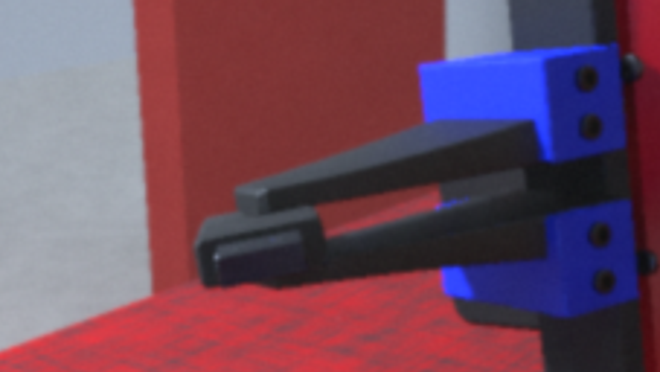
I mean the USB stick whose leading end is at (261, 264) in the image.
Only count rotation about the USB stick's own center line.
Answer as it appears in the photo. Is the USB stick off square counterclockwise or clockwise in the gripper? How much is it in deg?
4 degrees counterclockwise
